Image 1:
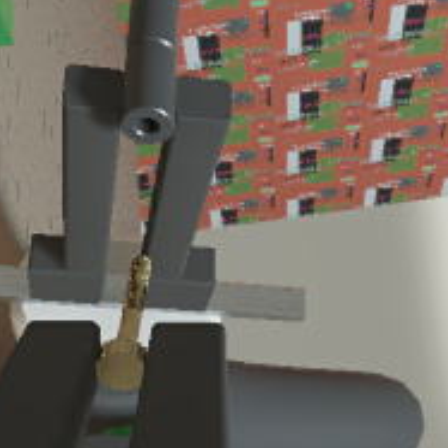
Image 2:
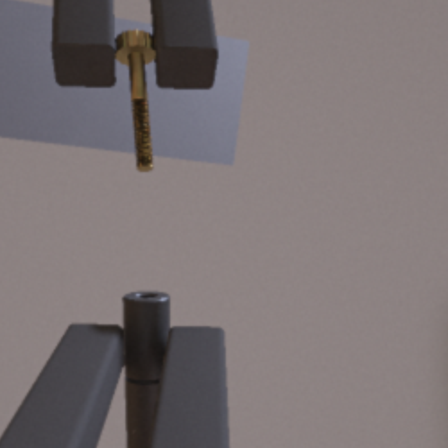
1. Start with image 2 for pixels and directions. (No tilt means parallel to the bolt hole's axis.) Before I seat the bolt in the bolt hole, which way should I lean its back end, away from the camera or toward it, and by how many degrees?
Toward the camera, by 20 degrees.
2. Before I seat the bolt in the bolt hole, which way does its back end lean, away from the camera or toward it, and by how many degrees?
Away from the camera, by 20 degrees.
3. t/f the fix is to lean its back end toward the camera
true
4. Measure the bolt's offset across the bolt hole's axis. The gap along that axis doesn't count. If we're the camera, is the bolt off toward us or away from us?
toward us
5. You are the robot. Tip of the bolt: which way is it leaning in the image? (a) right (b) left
a
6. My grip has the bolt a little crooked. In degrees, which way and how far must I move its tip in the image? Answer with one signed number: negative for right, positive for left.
3°
